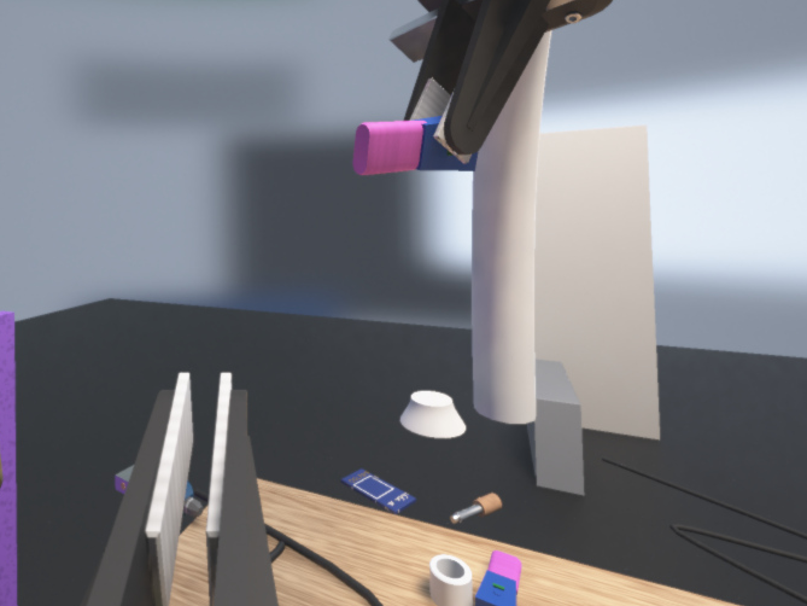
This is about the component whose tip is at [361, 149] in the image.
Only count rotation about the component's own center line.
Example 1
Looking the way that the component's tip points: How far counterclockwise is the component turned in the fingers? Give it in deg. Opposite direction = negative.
17
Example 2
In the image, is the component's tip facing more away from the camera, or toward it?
Toward
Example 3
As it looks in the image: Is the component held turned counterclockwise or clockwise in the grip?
Clockwise
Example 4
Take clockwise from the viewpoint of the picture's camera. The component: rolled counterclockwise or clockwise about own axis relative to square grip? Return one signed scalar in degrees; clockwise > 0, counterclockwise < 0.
17
